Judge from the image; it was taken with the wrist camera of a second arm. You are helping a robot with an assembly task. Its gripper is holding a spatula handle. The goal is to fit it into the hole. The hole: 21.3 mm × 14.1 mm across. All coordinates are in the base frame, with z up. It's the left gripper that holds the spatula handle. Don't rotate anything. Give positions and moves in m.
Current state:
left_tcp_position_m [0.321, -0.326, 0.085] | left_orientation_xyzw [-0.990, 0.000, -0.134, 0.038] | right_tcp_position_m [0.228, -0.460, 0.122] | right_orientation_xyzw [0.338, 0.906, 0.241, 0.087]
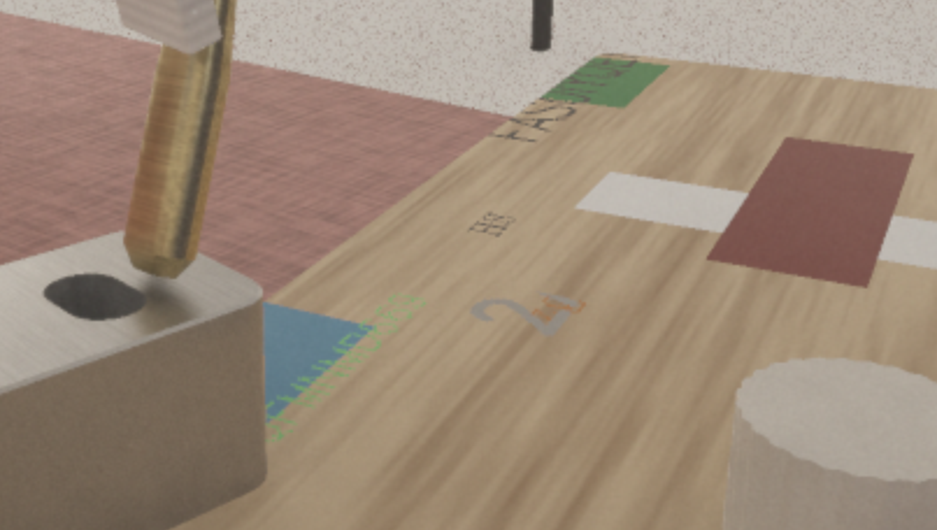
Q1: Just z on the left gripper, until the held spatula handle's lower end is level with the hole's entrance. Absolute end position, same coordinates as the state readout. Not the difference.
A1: [0.321, -0.326, 0.083]
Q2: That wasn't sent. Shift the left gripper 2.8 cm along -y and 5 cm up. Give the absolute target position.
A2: [0.321, -0.354, 0.135]
